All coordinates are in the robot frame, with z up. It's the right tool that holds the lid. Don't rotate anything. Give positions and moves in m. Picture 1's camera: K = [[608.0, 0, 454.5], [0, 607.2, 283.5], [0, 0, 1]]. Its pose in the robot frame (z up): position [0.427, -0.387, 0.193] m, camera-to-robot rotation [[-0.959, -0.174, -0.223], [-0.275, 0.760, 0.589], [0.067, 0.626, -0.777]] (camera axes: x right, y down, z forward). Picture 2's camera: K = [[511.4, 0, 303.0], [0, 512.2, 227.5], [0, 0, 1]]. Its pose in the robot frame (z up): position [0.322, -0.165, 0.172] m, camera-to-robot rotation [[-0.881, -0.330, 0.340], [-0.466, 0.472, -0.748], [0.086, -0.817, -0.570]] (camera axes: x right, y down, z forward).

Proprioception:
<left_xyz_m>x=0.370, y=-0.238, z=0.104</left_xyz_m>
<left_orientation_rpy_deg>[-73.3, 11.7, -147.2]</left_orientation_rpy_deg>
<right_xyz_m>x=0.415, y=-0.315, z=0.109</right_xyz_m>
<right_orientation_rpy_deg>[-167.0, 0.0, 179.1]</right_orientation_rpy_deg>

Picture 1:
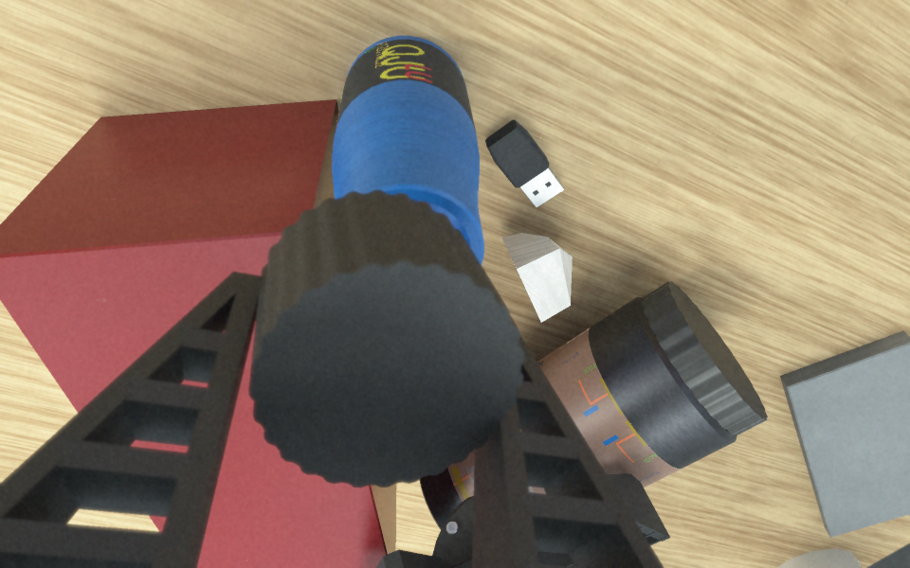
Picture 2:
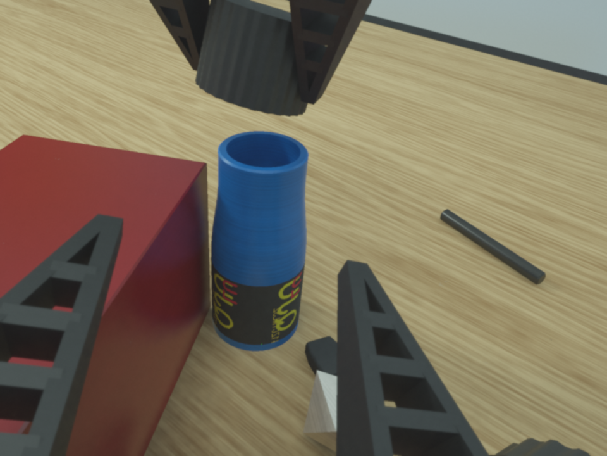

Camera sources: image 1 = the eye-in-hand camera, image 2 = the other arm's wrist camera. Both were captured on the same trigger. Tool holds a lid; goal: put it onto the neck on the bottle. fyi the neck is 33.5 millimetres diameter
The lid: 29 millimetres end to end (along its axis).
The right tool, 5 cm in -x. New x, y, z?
x=0.365, y=-0.315, z=0.109
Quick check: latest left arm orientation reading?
[-73.3, 11.7, -147.2]
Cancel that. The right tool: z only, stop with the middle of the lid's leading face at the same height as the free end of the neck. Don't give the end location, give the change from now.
x=0.000, y=0.000, z=-0.018
